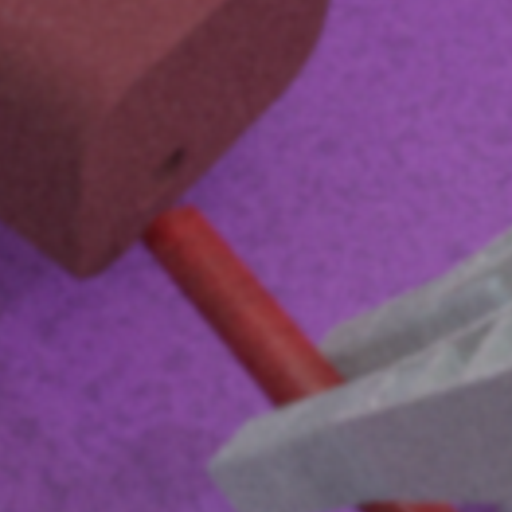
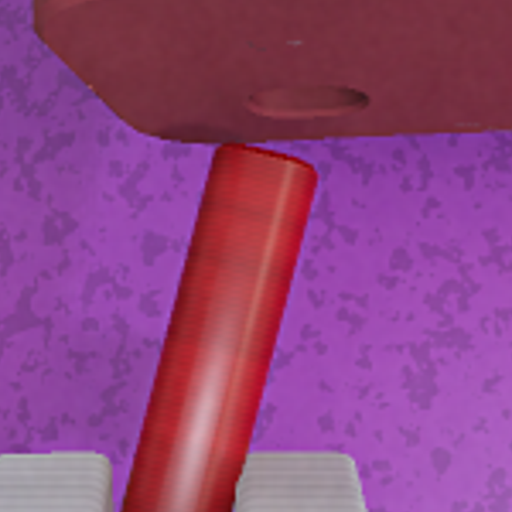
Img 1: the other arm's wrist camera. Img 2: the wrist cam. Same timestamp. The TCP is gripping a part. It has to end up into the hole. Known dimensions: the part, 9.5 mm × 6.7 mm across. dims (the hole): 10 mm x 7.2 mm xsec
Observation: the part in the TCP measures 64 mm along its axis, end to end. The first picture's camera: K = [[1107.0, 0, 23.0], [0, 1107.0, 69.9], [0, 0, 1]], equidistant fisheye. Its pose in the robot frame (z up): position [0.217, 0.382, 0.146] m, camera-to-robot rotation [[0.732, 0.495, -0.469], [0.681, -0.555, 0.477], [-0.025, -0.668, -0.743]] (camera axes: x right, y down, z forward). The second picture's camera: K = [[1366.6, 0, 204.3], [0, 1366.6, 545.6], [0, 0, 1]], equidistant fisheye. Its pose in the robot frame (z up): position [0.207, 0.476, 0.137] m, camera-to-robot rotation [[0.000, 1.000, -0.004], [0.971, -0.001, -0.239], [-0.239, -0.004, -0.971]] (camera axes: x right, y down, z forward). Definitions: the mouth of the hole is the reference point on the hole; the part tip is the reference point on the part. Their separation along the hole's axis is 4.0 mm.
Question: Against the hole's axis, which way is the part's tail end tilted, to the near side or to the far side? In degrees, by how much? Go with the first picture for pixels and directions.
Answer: Near side, 7°

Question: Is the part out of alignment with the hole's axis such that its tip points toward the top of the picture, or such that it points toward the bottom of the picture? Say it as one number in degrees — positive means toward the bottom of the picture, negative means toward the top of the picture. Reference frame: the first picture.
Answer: -14

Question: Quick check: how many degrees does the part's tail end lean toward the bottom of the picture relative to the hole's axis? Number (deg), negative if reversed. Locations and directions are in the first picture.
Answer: 14

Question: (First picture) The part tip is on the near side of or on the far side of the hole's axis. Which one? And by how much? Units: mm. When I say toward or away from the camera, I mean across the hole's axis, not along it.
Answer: 0 mm

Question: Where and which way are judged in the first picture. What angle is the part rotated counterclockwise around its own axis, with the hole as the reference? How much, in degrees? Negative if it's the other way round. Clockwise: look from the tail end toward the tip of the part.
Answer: -14

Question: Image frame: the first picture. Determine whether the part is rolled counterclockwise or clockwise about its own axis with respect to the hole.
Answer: Clockwise

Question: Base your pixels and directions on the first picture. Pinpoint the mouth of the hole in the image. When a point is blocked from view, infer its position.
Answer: [161, 178]

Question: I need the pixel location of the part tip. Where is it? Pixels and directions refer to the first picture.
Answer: [165, 221]

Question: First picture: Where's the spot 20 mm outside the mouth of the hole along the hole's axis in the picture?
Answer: [281, 259]

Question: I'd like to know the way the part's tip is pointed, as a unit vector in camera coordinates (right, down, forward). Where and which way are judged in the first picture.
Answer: [-0.53, -0.64, 0.56]

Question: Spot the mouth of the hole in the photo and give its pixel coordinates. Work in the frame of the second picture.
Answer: [307, 102]

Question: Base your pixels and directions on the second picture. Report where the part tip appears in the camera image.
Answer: [268, 156]

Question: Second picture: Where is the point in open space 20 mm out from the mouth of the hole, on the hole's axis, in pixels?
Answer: [310, 329]

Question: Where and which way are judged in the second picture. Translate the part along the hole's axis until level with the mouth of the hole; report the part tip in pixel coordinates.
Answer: [268, 113]

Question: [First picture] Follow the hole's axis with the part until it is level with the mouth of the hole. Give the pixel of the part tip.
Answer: [142, 205]

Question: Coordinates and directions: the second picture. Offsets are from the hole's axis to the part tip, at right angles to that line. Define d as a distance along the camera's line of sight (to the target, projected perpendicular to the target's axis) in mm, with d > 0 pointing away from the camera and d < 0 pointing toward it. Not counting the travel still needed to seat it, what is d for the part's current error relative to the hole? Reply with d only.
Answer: 3

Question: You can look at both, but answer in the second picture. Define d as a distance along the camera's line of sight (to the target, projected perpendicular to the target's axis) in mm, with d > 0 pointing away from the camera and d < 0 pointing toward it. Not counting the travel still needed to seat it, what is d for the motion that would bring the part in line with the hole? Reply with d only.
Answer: -3
